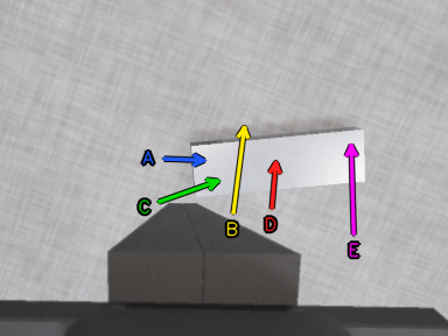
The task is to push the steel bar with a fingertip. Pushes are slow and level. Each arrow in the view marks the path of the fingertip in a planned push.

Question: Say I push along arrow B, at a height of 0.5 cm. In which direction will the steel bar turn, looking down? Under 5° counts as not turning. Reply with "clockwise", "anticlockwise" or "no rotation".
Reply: clockwise
